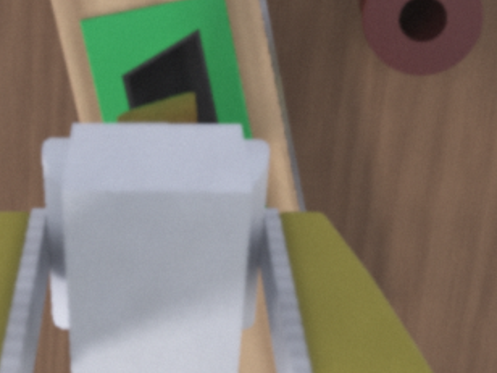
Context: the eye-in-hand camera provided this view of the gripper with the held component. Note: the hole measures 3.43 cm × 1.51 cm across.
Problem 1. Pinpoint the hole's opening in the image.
(175, 125)
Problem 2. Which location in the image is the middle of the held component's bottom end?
(154, 152)
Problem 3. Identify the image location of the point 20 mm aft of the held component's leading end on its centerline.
(154, 224)
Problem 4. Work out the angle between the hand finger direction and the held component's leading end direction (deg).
0
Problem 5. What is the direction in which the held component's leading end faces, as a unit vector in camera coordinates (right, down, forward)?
[0.00, -0.47, 0.88]
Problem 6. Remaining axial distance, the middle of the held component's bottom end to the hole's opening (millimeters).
16.3 mm
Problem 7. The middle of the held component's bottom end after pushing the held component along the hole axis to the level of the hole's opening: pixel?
(163, 126)
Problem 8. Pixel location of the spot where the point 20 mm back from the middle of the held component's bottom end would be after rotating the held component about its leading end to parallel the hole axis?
(141, 192)
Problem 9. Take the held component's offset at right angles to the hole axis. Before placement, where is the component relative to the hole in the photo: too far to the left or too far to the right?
It's too far to the left.
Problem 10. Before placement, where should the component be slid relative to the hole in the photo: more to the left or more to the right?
It should be slid more to the right.
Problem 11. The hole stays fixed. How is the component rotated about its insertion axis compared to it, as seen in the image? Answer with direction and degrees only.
clockwise 14 degrees
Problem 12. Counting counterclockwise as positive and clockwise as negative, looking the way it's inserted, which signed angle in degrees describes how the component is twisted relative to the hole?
-14°
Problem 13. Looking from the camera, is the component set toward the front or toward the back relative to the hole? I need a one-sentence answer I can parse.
It is set toward the back.
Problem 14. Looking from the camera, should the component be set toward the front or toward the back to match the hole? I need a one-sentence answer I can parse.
It should be set toward the front.
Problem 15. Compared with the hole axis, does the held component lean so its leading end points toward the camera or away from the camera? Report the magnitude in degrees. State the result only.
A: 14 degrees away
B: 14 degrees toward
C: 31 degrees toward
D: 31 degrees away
B
